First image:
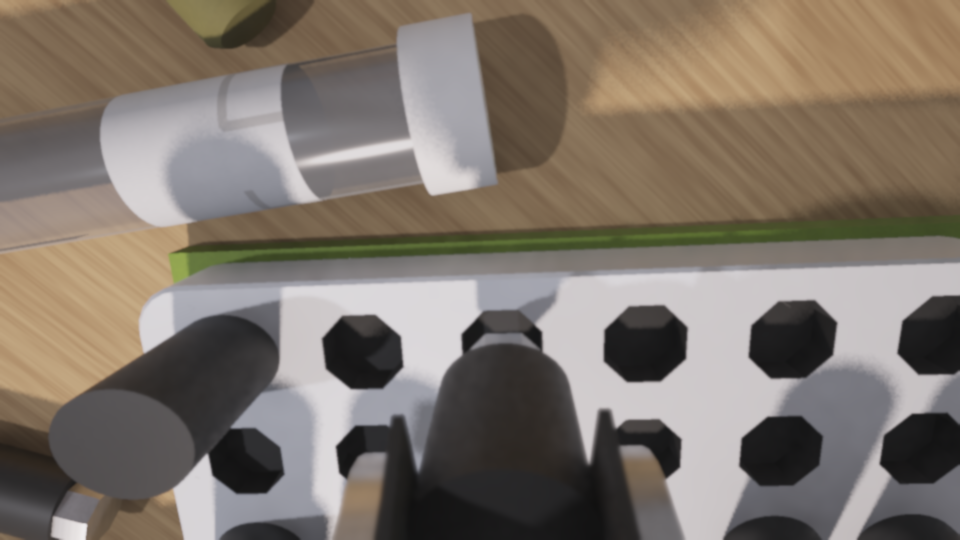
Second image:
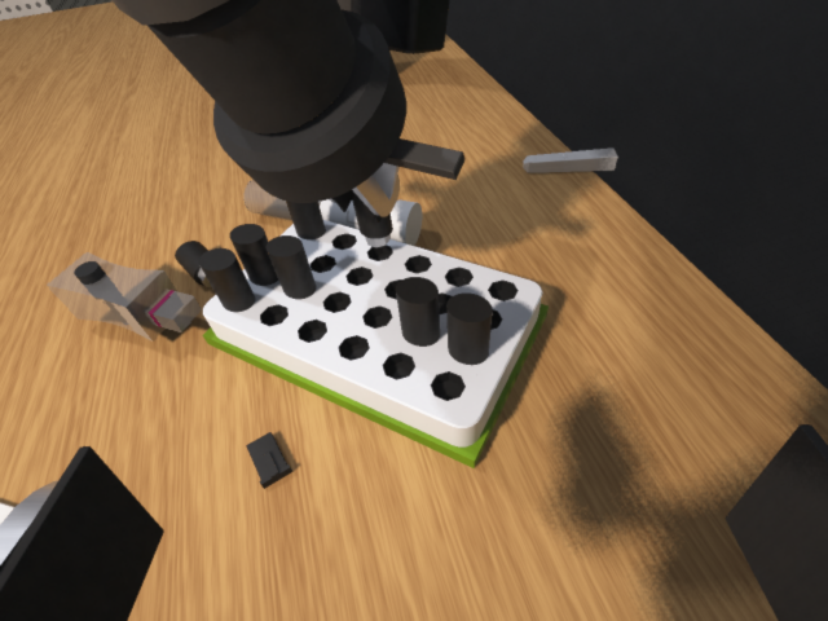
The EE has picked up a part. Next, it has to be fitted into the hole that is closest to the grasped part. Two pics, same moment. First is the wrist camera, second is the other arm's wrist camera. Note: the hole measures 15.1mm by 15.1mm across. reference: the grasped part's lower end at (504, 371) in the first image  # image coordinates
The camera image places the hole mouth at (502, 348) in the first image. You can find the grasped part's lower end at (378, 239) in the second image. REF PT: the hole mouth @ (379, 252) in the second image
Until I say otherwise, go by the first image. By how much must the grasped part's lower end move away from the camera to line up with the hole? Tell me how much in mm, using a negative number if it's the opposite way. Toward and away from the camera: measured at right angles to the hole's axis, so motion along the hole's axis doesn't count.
0.0

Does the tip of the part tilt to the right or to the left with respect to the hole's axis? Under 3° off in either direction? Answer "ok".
ok

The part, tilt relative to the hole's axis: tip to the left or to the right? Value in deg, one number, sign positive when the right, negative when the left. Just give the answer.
1

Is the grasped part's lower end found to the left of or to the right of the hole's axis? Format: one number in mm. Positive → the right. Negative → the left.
0.4

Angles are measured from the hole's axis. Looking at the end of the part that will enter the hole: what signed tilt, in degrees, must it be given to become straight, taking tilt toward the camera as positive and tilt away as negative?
-2°

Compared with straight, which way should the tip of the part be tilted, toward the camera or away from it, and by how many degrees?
Away from the camera, 2°
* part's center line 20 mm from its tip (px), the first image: (504, 439)
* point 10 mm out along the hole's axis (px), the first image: (502, 371)
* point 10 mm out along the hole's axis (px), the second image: (377, 239)
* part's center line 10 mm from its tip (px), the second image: (375, 225)
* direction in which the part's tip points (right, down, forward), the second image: [0.11, 0.64, 0.76]
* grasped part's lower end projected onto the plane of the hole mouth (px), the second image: (380, 252)
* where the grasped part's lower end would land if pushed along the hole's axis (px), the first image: (504, 348)
